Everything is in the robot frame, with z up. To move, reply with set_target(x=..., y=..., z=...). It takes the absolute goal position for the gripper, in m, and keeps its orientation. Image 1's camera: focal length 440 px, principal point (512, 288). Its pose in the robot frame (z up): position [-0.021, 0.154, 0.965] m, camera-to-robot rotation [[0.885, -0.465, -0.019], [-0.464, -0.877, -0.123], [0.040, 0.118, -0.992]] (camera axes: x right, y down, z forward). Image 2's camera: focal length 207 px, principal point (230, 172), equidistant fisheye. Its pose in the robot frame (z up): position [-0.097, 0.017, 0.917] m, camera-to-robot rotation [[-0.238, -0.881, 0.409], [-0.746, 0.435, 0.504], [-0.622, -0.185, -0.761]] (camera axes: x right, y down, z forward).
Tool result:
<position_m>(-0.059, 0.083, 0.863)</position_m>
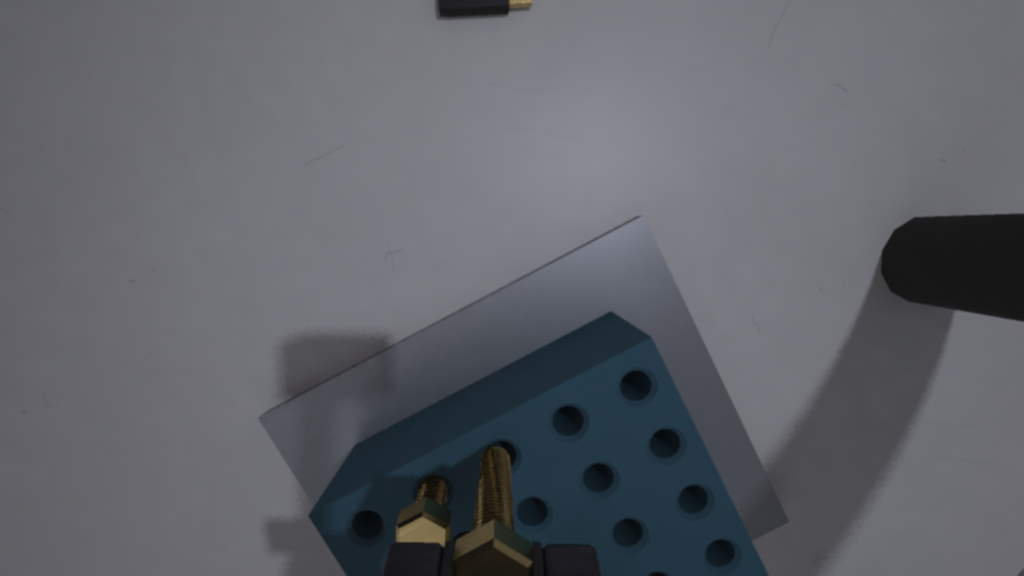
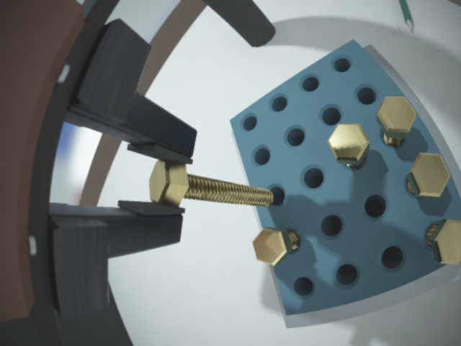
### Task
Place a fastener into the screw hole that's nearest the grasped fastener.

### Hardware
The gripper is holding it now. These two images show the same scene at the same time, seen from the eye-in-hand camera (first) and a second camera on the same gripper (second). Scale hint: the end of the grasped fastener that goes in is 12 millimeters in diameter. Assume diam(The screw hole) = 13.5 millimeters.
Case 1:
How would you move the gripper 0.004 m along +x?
set_target(x=-0.055, y=0.083, z=0.863)
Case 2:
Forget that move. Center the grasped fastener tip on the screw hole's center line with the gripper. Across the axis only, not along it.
set_target(x=-0.058, y=0.080, z=0.863)
